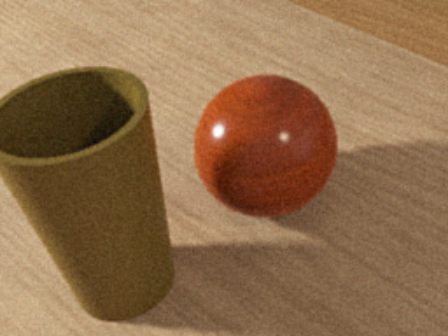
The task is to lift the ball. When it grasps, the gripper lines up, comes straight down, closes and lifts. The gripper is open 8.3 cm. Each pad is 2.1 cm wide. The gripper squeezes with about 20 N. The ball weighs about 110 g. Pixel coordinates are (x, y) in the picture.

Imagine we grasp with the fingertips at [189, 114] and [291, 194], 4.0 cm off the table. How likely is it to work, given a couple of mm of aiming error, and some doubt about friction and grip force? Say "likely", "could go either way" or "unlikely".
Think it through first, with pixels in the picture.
Way in: clear.
The fingers overlap it by 2.9 cm from their tips.
Width at the pads: 6.6 cm
Once gripped, the pads press on it about 15° from head-on.
Weight: about 110 g
Center of mass: [266, 145], 1.6 cm horizontally from the middle of where it's gripped
The pads can hold that.
Answer: likely
